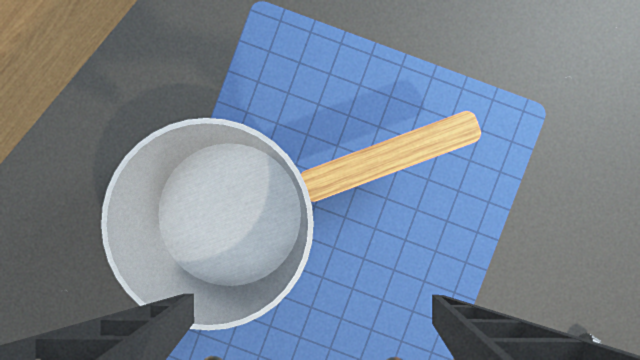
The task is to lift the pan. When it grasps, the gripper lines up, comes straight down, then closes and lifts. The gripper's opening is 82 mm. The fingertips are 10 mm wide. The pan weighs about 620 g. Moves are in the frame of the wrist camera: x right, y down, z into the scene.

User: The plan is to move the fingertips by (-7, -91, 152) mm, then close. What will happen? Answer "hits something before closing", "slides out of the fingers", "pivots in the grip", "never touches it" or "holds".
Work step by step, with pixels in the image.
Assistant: Open fingertips: (249, 114) and (363, 114)
Their height above the table: 50 mm
Way in: clear.
Between the pads: nothing. They close 5 mm to the side of it.
Answer: never touches it

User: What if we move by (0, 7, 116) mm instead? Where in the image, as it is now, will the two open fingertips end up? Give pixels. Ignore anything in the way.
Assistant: (250, 261) and (381, 262)

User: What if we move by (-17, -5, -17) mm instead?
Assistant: (122, 308) and (392, 309)

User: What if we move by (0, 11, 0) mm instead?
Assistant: (194, 338) and (432, 340)

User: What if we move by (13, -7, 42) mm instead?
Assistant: (251, 262) and (434, 263)
